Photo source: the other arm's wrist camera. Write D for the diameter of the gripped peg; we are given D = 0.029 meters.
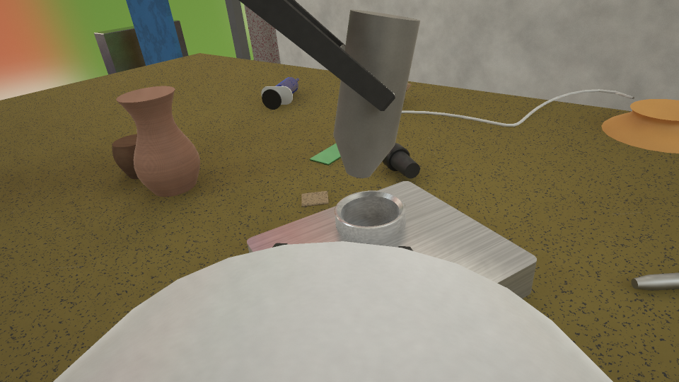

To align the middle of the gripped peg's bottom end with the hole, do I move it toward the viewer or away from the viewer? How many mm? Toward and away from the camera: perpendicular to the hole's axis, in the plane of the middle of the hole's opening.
7 mm away
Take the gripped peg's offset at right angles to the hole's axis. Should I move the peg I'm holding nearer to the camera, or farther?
I should move it farther.
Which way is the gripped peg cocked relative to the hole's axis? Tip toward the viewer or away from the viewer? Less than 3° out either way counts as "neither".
Toward
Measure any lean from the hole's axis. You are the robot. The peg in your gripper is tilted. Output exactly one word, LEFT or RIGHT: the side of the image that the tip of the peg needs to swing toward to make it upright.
RIGHT
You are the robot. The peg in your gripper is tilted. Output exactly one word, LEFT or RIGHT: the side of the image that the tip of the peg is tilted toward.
LEFT
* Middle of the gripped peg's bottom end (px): [358, 172]
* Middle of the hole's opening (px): [369, 207]
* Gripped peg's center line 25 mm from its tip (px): [366, 123]
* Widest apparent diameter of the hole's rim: 59 px
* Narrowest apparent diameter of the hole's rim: 31 px
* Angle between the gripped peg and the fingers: 58°
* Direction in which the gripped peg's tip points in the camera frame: [-0.14, 0.89, 0.43]
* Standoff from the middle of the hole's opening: 25 mm
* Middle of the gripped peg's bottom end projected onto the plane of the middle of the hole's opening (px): [361, 215]
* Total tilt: 13°
